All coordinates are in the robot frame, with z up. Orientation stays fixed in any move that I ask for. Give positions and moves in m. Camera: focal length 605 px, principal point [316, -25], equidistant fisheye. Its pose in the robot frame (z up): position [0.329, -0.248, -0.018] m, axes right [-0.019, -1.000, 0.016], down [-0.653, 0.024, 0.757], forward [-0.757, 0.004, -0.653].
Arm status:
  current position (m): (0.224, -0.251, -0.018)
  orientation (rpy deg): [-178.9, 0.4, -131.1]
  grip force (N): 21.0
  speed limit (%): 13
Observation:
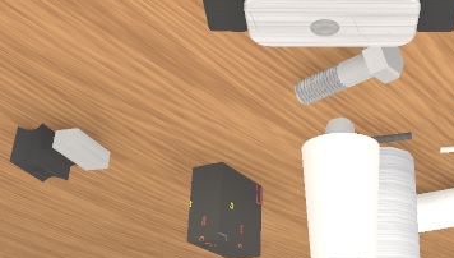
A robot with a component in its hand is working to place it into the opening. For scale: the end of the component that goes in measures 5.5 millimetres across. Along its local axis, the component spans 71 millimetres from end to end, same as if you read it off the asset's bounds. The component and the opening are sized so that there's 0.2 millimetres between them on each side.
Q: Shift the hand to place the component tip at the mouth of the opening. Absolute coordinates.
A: (0.229, -0.249, -0.037)
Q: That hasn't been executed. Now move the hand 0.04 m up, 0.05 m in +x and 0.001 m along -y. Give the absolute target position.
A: (0.274, -0.252, 0.022)
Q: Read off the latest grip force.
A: 21.0 N
